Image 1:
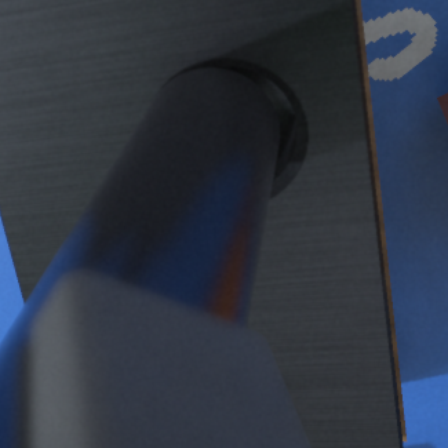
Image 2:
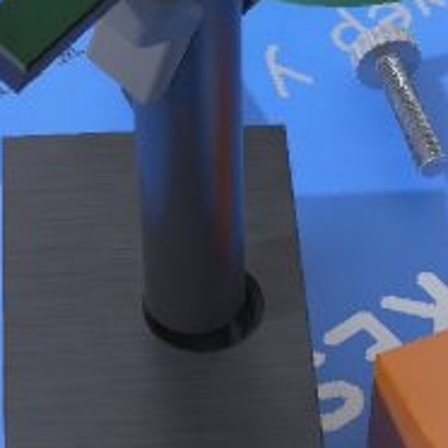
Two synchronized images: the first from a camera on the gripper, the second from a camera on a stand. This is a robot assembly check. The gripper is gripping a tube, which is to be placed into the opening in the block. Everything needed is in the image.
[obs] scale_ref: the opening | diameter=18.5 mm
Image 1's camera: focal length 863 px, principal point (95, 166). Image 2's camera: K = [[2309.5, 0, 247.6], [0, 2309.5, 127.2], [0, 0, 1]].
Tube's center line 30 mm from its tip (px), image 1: (172, 235)
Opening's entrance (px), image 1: (225, 136)
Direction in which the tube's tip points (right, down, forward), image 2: [0.00, 0.68, 0.73]
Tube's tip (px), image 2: (194, 293)
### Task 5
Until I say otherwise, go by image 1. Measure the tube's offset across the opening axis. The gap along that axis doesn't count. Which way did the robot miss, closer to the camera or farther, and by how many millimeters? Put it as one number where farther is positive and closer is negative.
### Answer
-0.6 mm
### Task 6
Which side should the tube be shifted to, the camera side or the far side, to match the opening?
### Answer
The far side, 0.6 mm.
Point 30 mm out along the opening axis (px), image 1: (198, 240)
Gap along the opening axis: 1.4 mm
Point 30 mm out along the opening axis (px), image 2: (204, 191)
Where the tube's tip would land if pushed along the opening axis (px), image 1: (213, 128)
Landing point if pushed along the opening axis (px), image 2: (194, 299)
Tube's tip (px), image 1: (211, 132)
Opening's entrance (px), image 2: (203, 304)
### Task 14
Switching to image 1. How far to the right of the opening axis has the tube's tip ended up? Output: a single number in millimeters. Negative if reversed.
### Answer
-1.8
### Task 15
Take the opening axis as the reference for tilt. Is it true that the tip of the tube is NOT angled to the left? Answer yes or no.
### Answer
yes
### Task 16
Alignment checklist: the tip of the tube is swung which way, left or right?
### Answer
right
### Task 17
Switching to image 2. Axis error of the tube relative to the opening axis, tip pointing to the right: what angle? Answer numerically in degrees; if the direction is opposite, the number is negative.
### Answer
1
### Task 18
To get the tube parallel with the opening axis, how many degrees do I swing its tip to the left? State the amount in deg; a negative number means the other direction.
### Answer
1
